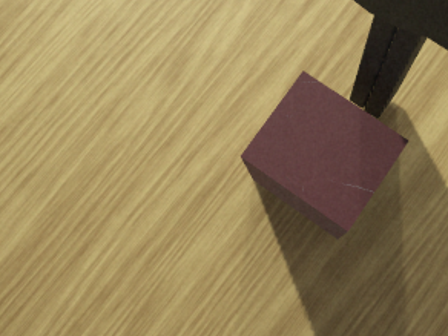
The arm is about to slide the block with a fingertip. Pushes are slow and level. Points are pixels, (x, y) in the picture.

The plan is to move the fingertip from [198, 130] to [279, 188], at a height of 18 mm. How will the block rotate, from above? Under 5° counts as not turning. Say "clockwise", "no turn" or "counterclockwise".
counterclockwise

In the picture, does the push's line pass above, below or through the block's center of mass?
Below it

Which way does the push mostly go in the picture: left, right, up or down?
right
